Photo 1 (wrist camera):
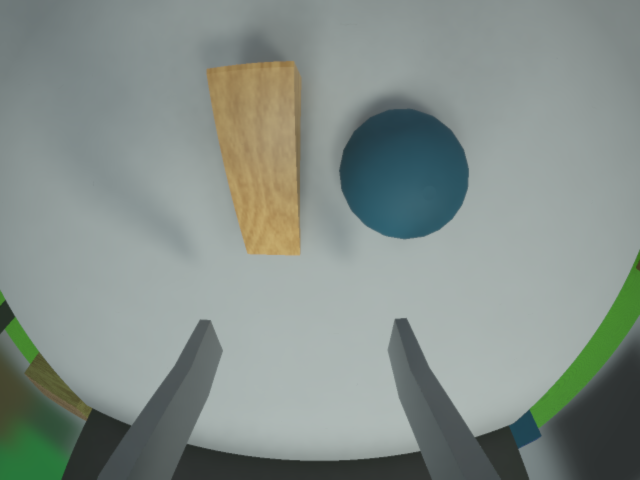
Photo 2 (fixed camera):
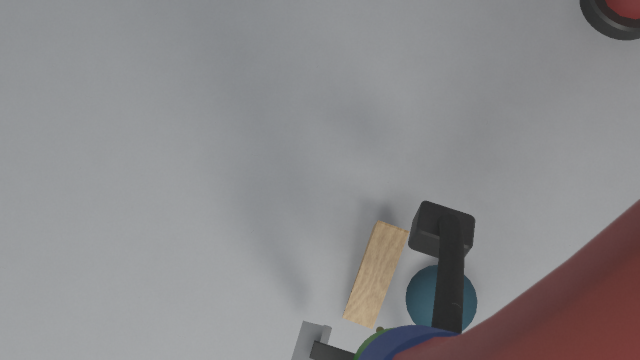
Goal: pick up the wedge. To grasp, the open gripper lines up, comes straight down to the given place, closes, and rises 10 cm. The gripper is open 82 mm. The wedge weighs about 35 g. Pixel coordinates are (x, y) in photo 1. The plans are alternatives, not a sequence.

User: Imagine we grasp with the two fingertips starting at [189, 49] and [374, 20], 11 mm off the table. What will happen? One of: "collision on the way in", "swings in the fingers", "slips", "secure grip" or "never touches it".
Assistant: never touches it

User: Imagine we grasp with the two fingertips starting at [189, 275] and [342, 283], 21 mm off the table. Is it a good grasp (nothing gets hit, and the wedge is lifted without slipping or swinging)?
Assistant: No.

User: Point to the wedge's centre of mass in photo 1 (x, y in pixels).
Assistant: [264, 148]

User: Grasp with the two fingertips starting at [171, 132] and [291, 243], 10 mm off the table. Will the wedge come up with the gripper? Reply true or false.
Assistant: false

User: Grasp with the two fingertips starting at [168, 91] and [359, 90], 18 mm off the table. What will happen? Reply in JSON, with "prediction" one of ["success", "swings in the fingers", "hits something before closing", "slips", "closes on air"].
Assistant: {"prediction": "success"}

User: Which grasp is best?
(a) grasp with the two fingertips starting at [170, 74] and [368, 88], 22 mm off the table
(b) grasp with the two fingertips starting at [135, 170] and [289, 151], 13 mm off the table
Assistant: (a)
